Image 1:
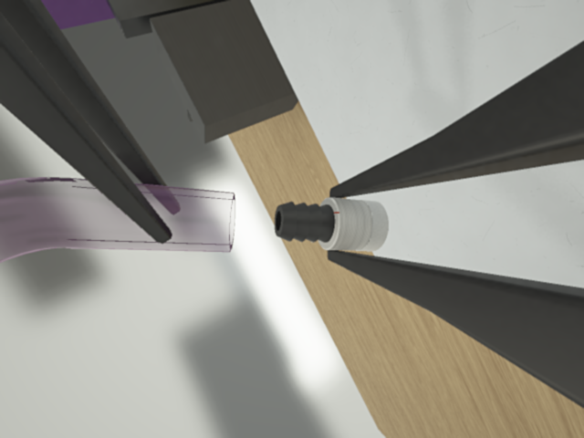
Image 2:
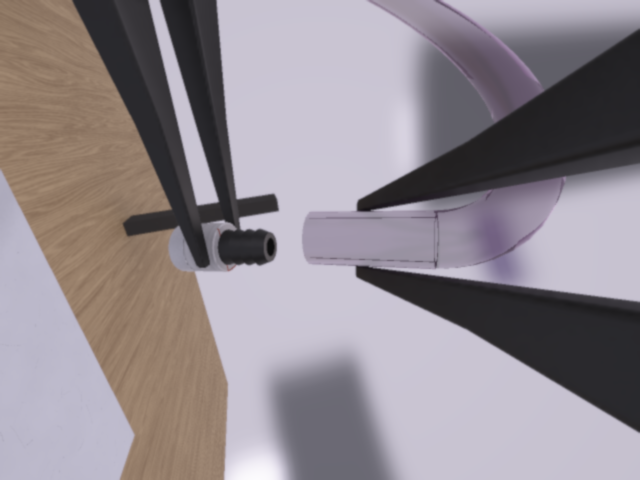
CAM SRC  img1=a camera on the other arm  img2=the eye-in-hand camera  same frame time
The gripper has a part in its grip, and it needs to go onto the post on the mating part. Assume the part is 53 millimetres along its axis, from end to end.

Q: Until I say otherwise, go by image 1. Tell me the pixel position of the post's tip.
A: [278, 220]

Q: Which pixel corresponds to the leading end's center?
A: [232, 222]

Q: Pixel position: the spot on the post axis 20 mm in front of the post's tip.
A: [231, 218]

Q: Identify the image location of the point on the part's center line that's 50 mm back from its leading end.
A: [82, 213]

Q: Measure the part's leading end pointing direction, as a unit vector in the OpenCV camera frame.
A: [0.95, 0.06, 0.30]

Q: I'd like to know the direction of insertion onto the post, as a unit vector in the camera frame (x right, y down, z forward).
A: [0.94, 0.05, 0.33]

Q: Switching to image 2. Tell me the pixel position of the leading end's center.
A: [311, 237]

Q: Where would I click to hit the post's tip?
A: [270, 247]

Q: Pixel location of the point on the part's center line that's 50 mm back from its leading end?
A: [428, 239]

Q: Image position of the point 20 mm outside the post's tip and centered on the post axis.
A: [311, 246]

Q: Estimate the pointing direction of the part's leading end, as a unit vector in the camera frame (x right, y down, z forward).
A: [-0.96, -0.02, 0.29]

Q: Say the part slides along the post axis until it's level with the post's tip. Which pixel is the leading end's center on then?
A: [270, 238]

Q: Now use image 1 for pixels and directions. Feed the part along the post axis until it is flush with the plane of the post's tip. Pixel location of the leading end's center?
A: [280, 224]
